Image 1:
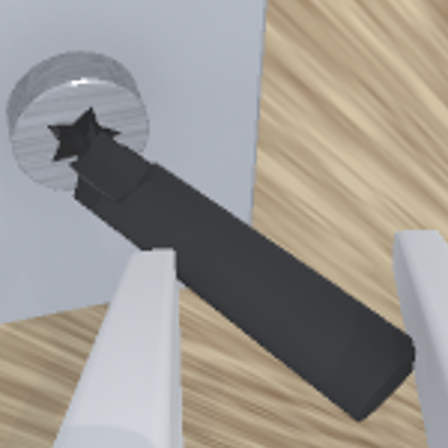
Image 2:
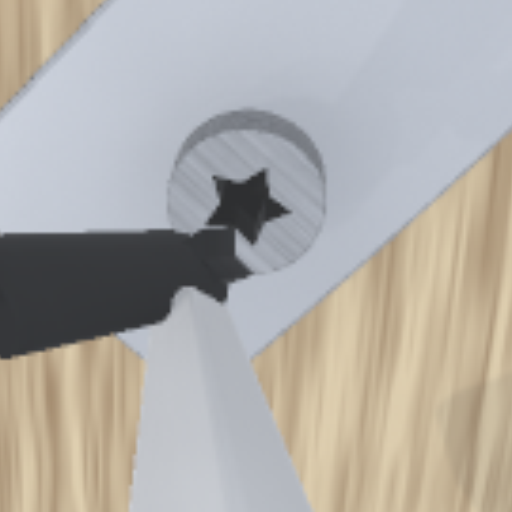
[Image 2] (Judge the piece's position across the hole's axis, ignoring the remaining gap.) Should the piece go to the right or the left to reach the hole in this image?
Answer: The right
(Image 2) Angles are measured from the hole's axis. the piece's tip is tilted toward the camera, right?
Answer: no
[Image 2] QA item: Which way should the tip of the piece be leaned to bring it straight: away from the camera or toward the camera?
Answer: The tip should be leaned 21° toward the camera.
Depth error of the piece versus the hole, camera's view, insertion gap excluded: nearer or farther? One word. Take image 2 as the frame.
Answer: farther
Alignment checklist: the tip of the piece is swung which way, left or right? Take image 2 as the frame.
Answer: right
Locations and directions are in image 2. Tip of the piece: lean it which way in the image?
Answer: Left
